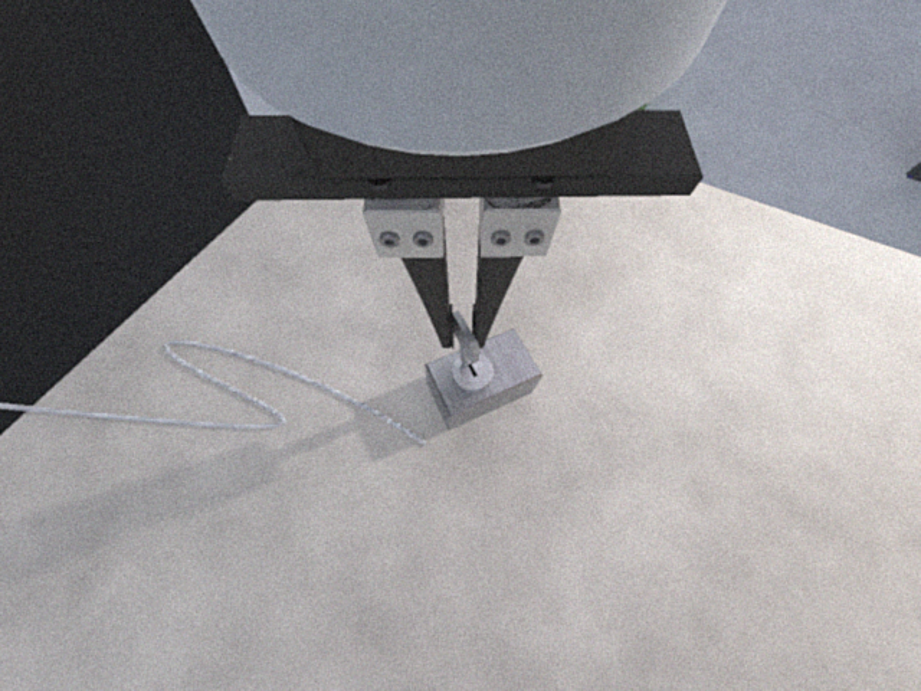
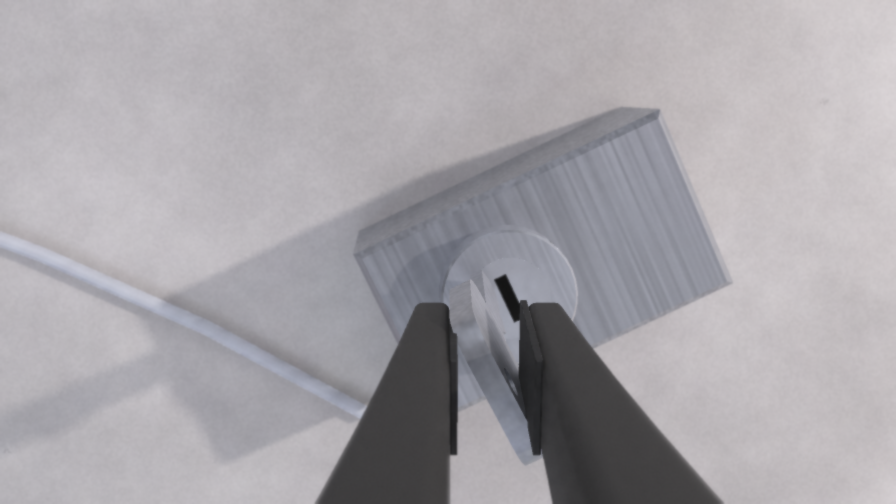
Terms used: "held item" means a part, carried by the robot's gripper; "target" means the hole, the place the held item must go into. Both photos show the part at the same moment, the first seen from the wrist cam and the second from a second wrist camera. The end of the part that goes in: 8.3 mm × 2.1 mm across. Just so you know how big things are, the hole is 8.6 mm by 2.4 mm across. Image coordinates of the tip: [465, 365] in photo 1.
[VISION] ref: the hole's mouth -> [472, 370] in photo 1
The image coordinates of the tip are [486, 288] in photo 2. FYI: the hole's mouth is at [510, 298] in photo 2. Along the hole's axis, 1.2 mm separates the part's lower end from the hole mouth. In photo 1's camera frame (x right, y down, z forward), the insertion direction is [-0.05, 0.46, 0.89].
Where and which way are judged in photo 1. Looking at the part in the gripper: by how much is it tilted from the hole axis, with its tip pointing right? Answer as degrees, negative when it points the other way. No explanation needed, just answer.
3
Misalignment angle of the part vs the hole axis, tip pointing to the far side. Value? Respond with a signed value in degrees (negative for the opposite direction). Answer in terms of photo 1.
5
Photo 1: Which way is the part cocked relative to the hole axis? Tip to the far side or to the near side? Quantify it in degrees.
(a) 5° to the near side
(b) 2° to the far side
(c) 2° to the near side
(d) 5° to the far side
d
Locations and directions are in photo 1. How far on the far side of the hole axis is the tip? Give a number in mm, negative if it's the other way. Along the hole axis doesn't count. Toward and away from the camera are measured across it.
1
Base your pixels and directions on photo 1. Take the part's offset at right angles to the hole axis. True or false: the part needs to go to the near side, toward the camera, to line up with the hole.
True
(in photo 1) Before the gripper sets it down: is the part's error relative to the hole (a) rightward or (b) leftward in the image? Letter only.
b
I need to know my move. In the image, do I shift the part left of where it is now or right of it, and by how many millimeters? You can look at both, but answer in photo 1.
Right of it, 5 mm
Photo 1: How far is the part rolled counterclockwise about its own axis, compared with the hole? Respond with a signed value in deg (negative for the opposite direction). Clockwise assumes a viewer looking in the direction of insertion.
2
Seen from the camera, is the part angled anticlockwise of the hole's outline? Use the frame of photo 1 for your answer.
Yes
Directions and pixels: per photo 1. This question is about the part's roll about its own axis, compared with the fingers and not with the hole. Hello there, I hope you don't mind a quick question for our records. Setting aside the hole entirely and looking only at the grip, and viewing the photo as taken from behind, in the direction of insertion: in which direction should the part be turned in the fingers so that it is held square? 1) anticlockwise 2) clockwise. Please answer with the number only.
2
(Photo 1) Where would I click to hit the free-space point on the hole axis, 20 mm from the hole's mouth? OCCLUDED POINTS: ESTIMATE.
[475, 354]
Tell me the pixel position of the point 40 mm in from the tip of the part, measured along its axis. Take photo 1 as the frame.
[465, 336]
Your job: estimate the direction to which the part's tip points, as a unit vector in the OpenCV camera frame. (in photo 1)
[0.01, 0.39, 0.92]
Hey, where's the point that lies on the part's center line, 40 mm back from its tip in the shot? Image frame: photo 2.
[498, 372]
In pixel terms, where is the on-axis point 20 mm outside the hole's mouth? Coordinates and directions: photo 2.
[525, 325]
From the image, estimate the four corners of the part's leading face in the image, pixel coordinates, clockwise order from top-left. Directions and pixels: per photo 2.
[477, 284], [488, 279], [495, 291], [484, 297]
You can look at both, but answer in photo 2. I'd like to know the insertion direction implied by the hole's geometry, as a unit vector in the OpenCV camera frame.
[-0.06, -0.16, 0.98]
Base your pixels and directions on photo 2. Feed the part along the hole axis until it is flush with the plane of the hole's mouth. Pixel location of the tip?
[485, 287]
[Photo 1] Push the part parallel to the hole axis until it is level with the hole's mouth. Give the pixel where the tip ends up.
[464, 366]
